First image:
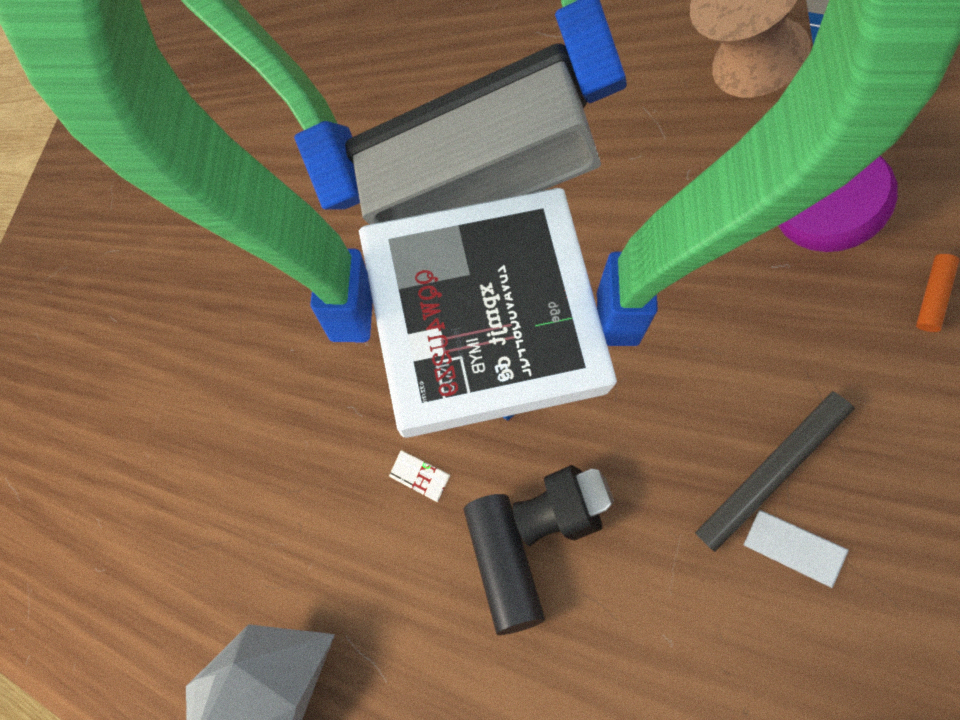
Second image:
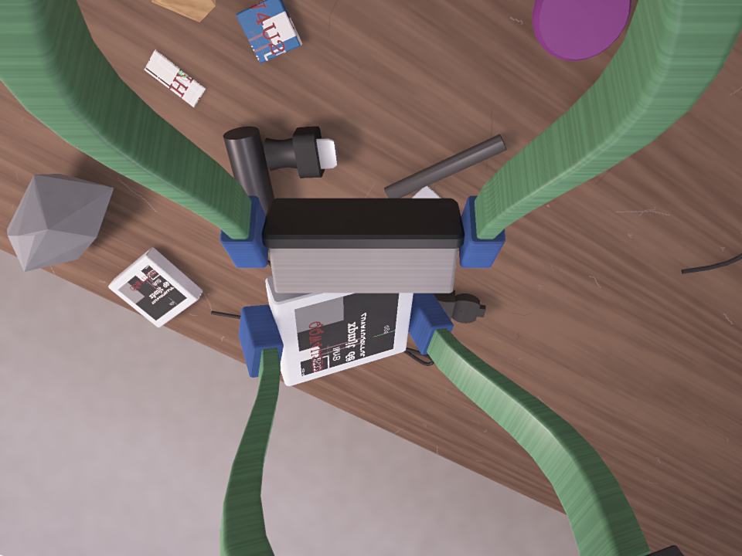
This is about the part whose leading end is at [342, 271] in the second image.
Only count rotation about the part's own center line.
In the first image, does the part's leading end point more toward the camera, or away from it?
away
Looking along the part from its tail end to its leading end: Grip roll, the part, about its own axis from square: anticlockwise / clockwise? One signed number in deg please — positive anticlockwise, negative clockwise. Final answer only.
-2
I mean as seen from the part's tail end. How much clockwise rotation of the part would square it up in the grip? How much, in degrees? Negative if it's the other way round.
-2
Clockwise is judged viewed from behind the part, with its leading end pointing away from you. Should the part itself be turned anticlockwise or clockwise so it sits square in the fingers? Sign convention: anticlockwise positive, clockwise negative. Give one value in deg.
+2
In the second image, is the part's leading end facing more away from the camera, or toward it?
toward
